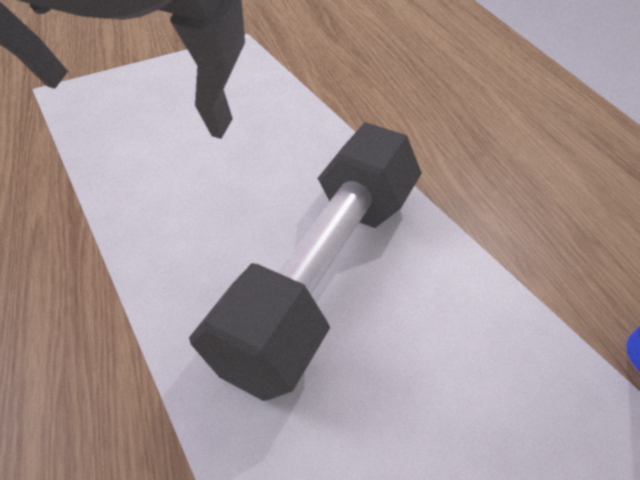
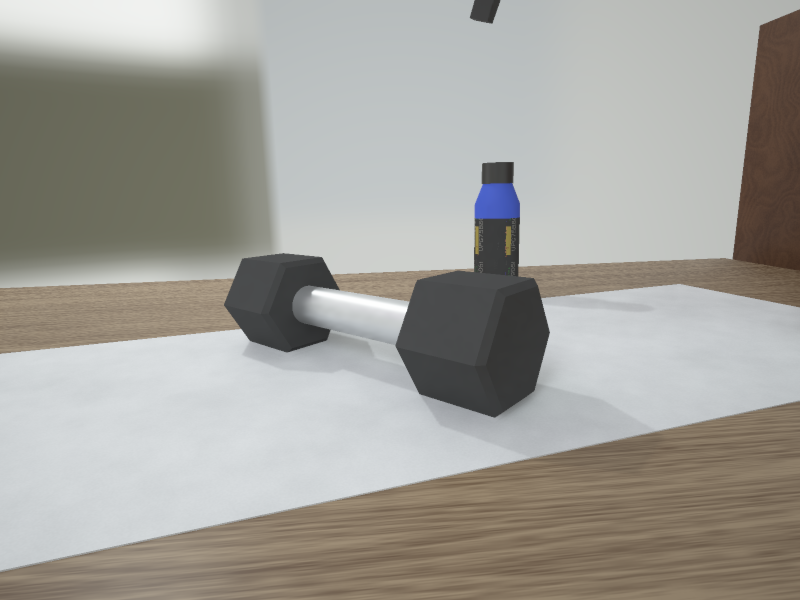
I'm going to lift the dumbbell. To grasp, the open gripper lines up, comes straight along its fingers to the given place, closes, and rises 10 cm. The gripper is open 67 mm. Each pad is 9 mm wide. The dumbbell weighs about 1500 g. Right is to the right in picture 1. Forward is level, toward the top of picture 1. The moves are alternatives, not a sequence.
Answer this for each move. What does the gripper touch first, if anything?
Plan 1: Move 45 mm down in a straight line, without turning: Nothing
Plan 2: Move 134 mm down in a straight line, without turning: The dumbbell
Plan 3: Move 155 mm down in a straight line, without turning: The dumbbell
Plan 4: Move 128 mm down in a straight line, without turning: The dumbbell
